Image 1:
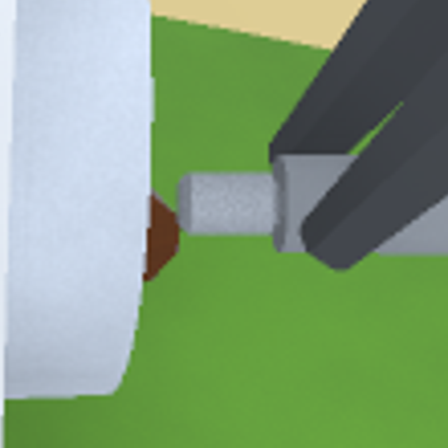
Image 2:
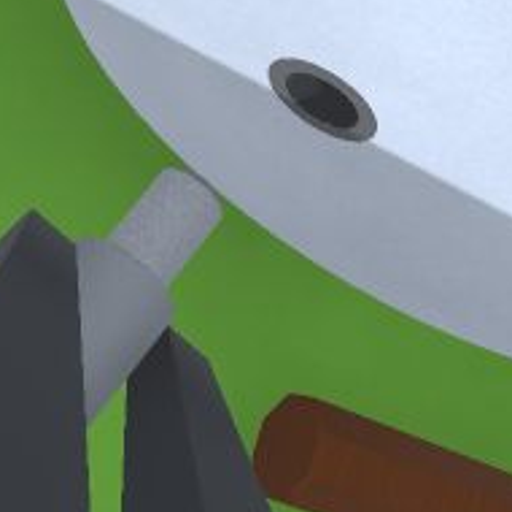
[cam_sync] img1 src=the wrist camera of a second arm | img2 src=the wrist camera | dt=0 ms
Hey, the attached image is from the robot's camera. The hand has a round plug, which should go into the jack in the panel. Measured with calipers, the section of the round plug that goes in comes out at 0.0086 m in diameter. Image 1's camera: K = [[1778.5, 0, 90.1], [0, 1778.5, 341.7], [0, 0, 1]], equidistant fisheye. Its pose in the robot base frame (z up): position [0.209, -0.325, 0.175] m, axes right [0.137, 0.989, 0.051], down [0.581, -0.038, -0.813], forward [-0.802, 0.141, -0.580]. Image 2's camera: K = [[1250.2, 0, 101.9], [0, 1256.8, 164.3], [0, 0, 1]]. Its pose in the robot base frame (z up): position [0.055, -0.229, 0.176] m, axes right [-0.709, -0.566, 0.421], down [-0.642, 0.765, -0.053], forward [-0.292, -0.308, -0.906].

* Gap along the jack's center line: 11.7 mm
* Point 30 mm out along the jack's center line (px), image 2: (169, 324)
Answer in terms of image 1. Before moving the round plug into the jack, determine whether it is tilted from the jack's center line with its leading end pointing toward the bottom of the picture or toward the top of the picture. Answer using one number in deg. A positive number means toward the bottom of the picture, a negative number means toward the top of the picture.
-1.5
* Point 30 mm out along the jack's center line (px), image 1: (317, 113)
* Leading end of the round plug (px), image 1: (178, 203)
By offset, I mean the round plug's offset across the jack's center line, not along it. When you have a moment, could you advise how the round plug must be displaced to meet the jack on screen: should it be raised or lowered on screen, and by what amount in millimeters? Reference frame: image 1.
Raised, 12.0 mm
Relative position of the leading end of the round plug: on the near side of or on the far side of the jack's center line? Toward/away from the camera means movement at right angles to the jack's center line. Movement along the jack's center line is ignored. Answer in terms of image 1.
Far side
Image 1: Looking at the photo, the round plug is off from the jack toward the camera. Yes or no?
No
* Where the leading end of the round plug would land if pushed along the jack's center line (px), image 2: (252, 109)
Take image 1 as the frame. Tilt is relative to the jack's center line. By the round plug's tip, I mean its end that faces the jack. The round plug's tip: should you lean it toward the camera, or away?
toward
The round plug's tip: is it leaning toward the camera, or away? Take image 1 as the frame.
away
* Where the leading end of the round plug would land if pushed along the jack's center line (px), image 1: (94, 205)
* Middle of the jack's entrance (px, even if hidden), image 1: (99, 116)
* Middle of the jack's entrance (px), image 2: (321, 100)
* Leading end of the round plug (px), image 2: (198, 186)
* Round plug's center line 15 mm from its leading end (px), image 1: (285, 203)
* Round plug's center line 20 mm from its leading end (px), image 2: (92, 318)
